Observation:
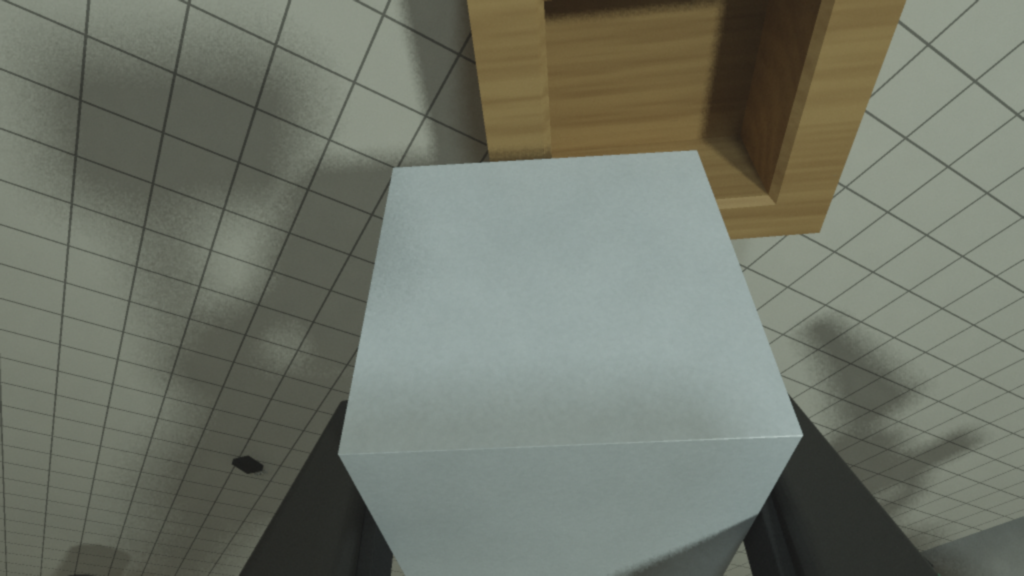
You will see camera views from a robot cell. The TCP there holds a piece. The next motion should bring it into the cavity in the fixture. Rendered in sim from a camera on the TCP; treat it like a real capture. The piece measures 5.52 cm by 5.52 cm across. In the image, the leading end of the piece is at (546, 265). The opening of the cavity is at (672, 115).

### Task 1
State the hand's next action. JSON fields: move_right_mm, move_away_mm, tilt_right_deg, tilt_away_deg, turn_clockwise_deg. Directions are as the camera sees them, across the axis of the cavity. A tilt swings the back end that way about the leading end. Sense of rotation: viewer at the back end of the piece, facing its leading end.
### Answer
{"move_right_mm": 34.7, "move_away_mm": -0.5, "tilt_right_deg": 0, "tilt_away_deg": 0, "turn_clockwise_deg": -2}
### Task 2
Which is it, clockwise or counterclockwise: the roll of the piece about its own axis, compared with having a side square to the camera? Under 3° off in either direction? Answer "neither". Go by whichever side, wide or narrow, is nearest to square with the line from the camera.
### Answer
neither
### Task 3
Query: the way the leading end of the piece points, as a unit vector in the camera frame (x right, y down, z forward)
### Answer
[-0.01, -0.73, 0.68]
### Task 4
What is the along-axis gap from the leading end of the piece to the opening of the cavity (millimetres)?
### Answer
41.7
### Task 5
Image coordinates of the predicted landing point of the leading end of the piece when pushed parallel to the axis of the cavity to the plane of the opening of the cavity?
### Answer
(537, 150)
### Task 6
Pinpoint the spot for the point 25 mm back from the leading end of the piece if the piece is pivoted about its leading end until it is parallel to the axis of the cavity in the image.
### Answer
(553, 360)
